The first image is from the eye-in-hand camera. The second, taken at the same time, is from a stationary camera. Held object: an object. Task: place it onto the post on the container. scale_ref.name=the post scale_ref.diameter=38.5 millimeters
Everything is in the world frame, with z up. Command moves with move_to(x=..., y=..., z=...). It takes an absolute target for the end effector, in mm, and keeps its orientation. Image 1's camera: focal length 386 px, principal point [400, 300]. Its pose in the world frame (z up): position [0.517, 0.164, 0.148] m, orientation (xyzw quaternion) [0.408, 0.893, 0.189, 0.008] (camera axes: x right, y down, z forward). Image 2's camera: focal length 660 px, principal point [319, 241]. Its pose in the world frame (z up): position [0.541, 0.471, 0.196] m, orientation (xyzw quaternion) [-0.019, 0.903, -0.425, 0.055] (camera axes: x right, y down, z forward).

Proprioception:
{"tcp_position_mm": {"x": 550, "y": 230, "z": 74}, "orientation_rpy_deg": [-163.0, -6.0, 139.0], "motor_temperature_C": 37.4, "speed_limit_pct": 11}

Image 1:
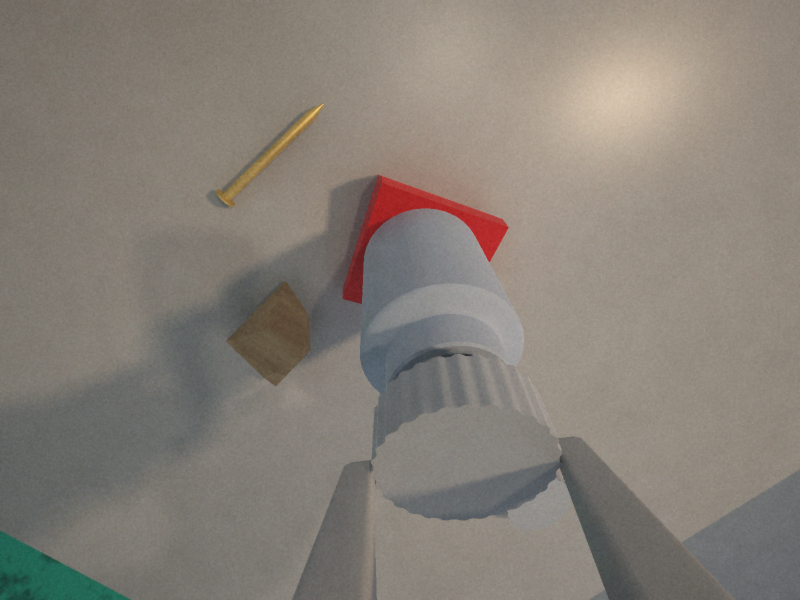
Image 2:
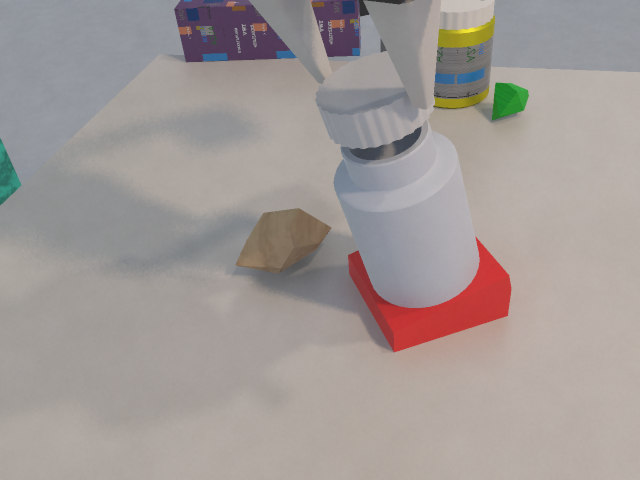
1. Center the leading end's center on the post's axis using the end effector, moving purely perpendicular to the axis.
move_to(x=551, y=231, z=74)

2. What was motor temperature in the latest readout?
37.4 C
